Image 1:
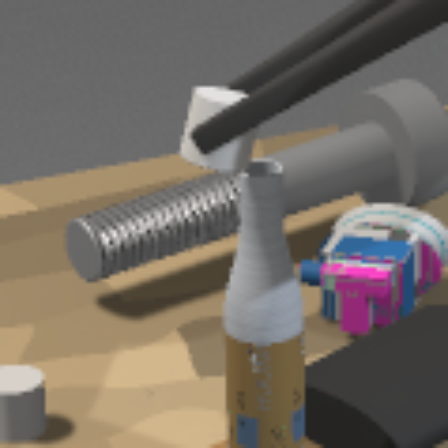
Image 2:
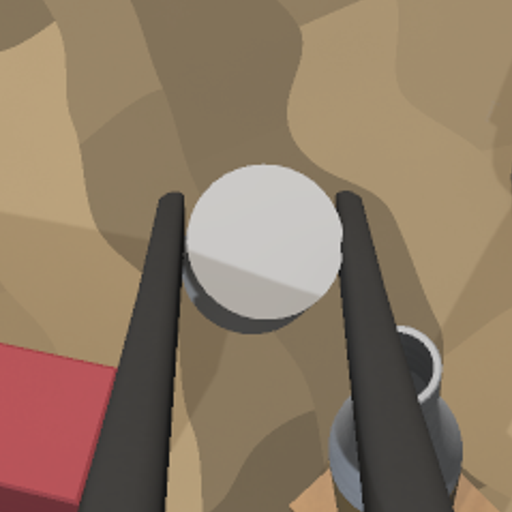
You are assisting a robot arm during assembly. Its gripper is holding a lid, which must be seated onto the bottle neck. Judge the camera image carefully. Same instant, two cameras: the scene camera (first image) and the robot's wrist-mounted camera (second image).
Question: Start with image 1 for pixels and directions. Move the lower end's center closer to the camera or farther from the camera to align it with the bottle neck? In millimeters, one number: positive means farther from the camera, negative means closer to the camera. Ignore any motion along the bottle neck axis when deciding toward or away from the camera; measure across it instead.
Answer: 15.3
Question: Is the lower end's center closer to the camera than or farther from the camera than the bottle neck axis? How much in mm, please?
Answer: Closer, 15.3 mm
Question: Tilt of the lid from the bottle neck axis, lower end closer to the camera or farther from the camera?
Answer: Closer
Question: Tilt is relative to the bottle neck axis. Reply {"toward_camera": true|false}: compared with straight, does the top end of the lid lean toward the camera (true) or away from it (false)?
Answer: {"toward_camera": false}
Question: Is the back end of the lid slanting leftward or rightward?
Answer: It slants rightward.
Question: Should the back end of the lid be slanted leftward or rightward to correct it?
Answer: It should be slanted leftward.
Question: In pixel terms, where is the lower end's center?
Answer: (213, 161)
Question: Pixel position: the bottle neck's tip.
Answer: (260, 168)
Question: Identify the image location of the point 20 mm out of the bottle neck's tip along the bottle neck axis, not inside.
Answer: (259, 88)
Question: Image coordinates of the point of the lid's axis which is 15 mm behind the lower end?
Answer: (228, 98)
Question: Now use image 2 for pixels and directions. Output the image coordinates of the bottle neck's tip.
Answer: (396, 366)
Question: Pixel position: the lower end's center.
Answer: (251, 264)
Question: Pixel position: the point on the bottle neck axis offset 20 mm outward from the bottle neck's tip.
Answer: (398, 304)
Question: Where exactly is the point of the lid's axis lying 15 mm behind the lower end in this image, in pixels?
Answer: (265, 241)
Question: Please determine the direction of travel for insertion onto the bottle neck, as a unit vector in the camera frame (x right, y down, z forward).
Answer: [0.14, 0.39, 0.91]
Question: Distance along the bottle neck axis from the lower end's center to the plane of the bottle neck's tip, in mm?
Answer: 9.0 mm
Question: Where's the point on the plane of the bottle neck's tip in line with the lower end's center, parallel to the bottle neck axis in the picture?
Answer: (258, 293)
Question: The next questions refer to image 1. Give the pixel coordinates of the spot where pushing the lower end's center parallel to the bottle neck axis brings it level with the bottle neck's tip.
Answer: (214, 197)
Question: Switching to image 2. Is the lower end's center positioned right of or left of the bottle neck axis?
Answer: Left
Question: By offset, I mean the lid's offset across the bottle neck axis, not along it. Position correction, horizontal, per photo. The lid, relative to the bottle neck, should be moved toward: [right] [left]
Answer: Right
